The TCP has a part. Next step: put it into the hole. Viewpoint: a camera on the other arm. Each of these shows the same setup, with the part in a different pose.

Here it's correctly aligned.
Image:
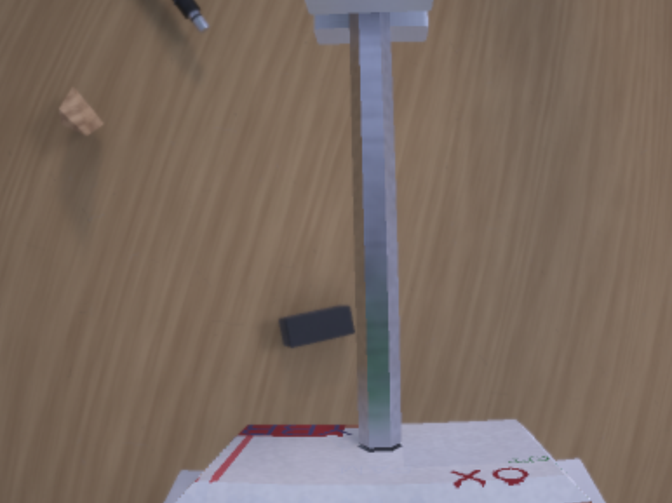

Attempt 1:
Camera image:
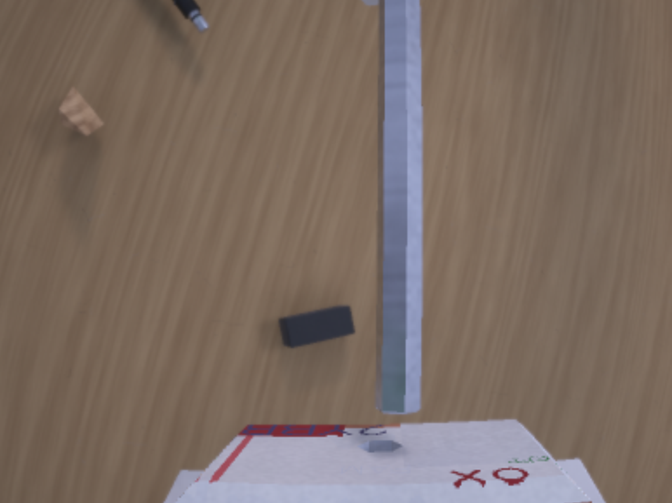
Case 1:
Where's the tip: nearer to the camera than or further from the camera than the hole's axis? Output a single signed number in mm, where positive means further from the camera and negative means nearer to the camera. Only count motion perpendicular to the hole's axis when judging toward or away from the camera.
-4.5
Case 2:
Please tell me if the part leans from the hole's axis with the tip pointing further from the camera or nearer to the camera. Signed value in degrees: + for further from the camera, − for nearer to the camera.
-2
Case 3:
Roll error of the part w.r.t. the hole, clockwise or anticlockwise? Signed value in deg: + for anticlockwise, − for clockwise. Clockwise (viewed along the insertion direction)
-13
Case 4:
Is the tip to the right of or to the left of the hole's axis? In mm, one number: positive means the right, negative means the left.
1.8
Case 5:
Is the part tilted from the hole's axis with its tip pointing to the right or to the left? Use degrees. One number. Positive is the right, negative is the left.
-2
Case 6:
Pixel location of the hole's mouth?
(380, 446)
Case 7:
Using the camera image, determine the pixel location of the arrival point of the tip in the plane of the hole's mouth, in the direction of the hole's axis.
(398, 458)

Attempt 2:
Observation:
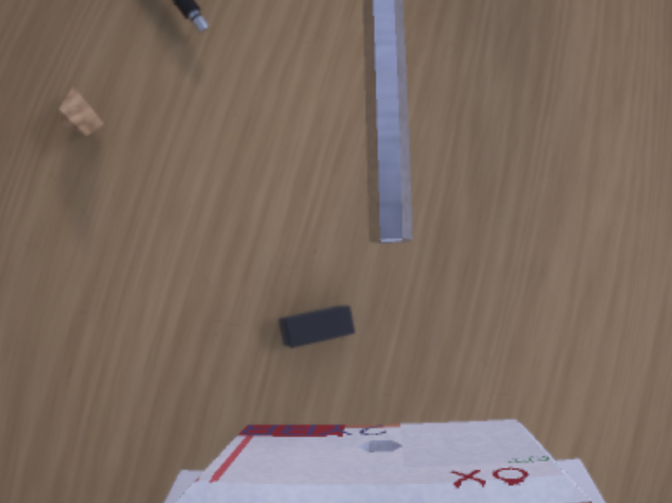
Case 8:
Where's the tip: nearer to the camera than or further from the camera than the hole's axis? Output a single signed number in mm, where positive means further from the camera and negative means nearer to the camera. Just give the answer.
-0.1
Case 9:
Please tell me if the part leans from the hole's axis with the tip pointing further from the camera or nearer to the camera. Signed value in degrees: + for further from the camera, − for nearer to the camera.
0
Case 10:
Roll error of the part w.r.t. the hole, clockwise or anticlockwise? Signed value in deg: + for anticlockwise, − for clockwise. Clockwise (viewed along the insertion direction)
2
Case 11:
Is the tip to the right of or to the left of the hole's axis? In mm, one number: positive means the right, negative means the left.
1.6
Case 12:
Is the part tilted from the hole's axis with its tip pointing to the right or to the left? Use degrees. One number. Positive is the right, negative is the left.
0
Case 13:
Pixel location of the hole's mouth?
(380, 446)
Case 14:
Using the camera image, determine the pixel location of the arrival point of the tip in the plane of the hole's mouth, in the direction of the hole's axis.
(394, 446)

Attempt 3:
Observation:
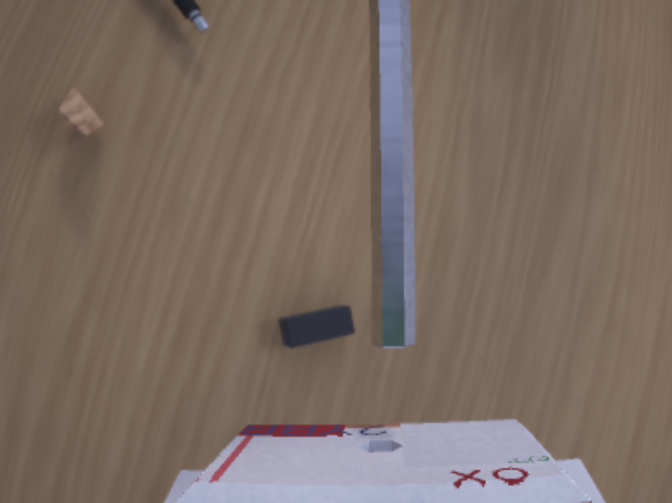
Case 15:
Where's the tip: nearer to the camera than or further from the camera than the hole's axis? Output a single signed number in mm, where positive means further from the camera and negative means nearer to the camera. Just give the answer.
0.1
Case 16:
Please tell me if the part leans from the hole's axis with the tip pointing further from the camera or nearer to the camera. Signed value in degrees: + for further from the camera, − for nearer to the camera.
0
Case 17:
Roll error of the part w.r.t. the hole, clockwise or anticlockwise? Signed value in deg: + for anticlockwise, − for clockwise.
-1
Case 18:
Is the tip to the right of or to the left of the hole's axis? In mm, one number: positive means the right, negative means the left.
1.6
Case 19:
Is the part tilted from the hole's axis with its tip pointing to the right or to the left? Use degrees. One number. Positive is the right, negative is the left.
-1
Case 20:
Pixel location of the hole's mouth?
(380, 446)
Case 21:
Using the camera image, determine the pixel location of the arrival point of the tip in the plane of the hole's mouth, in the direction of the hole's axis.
(395, 445)

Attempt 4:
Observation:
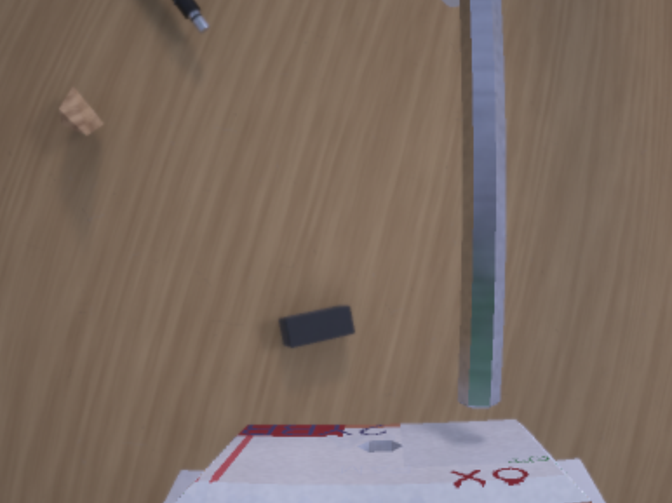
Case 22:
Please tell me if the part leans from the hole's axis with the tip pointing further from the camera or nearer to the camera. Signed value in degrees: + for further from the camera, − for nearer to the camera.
3
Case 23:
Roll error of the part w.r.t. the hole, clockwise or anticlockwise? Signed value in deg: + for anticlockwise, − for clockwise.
-8
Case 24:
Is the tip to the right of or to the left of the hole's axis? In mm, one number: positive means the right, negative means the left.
10.6
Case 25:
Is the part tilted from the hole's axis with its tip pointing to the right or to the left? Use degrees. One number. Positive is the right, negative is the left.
-2
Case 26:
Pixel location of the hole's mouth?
(380, 446)
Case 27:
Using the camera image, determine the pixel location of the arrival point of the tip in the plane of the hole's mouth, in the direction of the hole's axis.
(478, 444)

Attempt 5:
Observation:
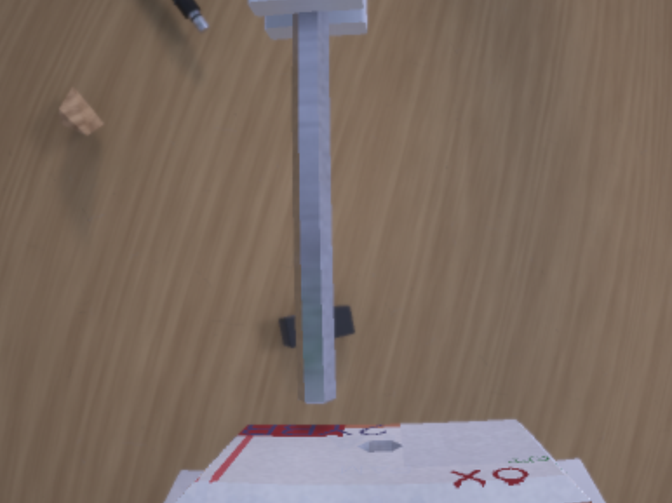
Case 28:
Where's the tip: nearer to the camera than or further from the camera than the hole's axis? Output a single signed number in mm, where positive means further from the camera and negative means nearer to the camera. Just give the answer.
6.9
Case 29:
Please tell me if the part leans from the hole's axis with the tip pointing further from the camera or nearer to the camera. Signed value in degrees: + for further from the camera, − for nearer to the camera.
0
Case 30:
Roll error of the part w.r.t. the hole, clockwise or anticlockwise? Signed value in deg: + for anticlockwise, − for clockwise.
-1
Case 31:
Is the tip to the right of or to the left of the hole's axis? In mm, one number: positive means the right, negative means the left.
-7.0
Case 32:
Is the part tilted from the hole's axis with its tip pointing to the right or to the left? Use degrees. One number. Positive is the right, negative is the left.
0
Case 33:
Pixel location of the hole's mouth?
(380, 446)
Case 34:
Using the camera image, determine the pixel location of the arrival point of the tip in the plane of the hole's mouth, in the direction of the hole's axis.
(318, 431)

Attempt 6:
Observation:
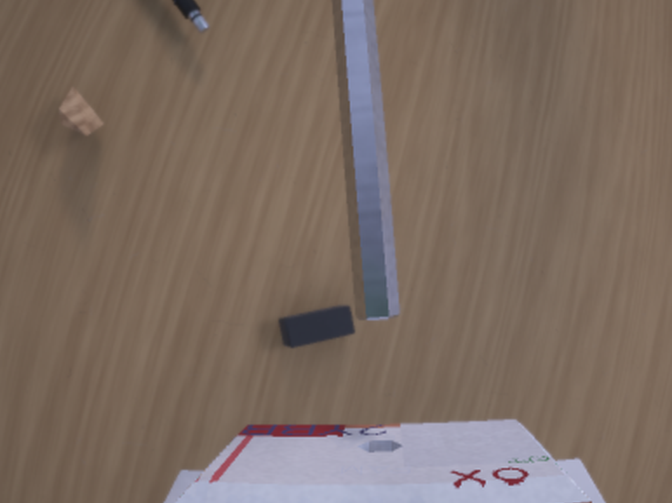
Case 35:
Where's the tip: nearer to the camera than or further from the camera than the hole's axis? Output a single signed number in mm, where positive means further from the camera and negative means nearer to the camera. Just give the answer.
-1.4
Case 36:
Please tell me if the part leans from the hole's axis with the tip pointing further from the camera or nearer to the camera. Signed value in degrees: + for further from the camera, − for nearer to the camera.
0
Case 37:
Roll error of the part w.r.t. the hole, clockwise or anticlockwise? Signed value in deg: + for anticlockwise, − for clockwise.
1
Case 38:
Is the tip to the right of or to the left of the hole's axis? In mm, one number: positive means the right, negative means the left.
0.1
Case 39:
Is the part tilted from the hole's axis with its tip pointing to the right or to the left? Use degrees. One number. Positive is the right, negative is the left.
3
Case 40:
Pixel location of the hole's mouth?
(380, 446)
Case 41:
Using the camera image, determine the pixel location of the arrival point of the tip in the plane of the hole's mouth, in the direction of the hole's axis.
(380, 449)

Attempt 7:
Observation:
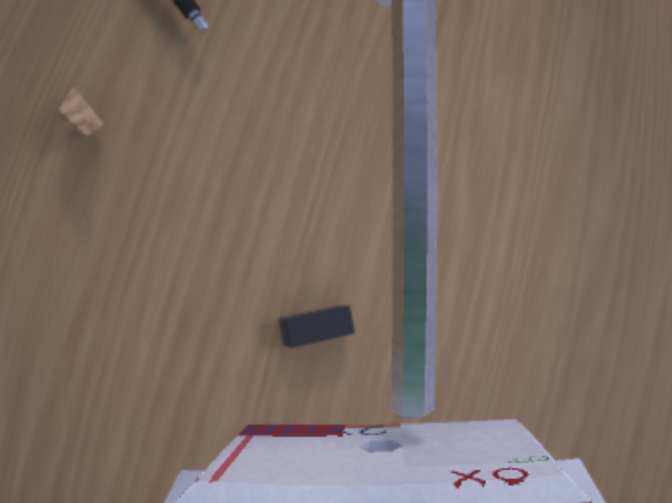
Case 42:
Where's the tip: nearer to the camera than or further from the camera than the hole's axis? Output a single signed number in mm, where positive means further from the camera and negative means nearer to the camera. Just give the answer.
0.2
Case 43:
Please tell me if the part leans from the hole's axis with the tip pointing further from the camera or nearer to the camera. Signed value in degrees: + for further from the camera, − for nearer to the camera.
7
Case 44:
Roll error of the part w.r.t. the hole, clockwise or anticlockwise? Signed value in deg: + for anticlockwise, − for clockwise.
-2
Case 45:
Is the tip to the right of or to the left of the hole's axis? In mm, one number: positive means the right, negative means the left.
3.5
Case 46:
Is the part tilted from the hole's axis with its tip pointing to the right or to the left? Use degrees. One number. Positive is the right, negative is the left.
-2
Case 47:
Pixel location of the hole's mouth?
(380, 446)
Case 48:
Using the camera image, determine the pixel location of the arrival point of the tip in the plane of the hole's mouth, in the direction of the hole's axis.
(412, 445)
